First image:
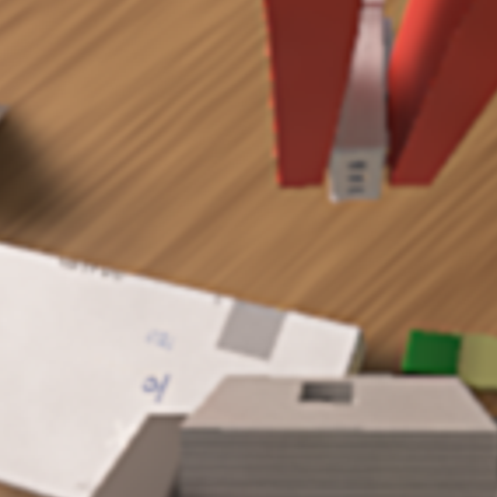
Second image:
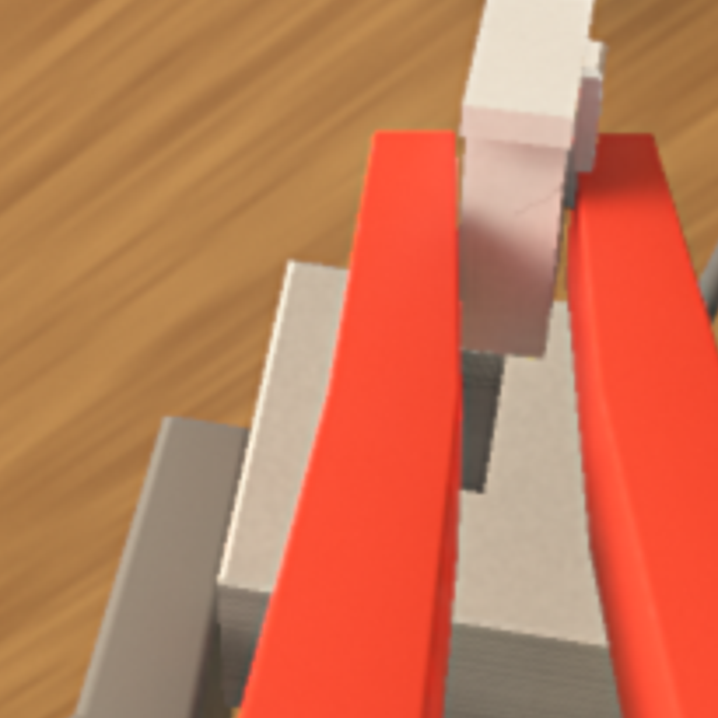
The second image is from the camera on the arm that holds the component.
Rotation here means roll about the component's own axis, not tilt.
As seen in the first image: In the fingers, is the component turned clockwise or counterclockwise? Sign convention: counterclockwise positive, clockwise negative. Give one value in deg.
8

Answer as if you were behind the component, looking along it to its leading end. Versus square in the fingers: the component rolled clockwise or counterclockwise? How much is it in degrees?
8° clockwise
